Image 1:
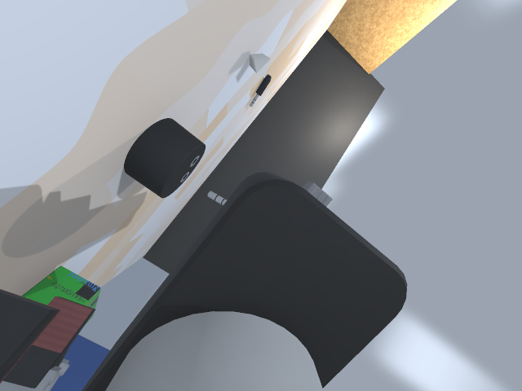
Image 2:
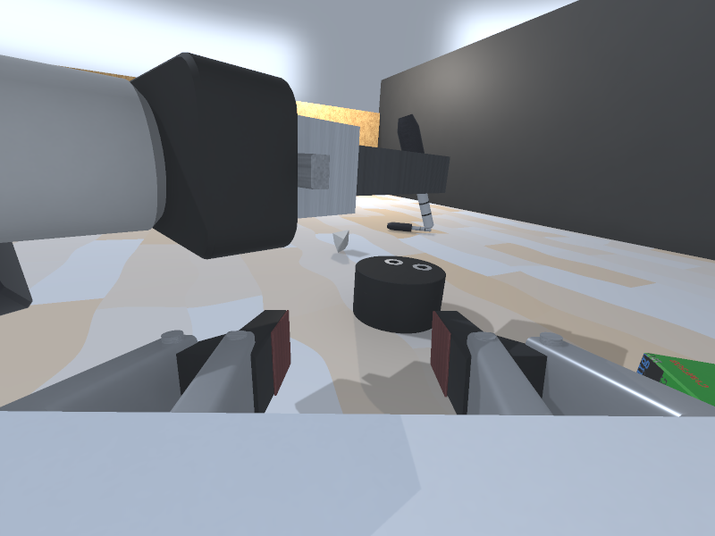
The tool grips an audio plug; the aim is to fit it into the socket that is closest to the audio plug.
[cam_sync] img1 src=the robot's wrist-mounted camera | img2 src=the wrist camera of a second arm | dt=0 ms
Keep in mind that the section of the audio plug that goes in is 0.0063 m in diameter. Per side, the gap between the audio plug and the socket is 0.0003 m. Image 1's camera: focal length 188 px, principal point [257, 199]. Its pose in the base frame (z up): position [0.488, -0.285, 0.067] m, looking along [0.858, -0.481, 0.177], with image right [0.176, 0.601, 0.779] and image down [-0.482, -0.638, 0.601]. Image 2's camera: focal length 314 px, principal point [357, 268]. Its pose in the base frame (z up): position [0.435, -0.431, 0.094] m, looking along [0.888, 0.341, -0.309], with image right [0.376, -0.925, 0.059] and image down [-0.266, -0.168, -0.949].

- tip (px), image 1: [208, 193]
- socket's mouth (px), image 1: [184, 177]
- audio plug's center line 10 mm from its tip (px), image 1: [217, 198]
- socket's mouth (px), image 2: [422, 267]
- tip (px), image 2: [429, 227]
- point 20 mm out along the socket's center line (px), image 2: [426, 238]
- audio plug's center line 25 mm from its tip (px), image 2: [421, 190]
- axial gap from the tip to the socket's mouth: 26.7 mm
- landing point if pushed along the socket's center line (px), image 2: [424, 266]
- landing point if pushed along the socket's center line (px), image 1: [185, 176]
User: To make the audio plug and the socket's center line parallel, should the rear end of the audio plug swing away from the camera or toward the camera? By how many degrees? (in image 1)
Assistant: away, 20°
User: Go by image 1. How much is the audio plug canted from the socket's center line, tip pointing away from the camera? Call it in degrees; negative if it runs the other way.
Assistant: 20
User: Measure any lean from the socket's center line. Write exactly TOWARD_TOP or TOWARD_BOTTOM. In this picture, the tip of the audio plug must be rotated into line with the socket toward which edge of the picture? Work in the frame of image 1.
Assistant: TOWARD_TOP
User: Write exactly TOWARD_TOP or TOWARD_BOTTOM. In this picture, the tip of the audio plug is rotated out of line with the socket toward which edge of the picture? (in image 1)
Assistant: TOWARD_BOTTOM
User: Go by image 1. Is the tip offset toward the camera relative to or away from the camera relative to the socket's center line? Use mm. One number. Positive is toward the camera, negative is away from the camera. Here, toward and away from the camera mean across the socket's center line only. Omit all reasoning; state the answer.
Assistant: -2.6
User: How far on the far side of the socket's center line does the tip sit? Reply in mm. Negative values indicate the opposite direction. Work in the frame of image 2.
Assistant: 2.4
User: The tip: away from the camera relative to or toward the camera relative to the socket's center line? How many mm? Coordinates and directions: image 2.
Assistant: away, 2.4 mm
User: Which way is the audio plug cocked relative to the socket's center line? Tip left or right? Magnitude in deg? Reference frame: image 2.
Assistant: right, 18°
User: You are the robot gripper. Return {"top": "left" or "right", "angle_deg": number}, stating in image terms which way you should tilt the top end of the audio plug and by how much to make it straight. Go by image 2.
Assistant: {"top": "right", "angle_deg": 18}
